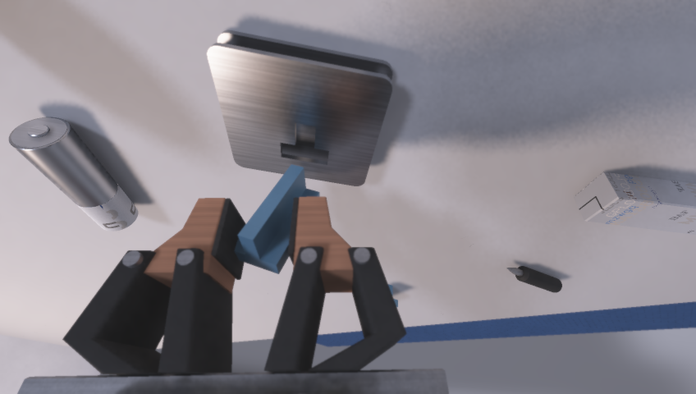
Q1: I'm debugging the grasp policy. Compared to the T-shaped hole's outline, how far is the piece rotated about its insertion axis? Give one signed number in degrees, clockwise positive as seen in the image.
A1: -8.0°
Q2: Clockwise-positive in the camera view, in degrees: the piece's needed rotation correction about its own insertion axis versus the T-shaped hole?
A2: 8.0°
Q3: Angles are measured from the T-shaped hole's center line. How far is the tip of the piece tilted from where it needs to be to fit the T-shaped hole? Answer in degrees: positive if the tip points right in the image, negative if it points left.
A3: +15.0°
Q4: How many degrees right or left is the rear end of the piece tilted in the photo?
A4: 15.0° left.
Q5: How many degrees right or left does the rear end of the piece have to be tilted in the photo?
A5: 15.0° right.
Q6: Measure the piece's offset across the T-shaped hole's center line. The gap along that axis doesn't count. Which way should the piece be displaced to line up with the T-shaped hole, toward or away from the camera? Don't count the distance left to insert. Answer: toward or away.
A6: toward
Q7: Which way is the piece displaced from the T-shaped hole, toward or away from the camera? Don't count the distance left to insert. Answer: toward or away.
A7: away
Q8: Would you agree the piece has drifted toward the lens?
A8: No
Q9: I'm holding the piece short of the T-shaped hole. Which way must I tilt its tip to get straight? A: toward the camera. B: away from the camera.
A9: A
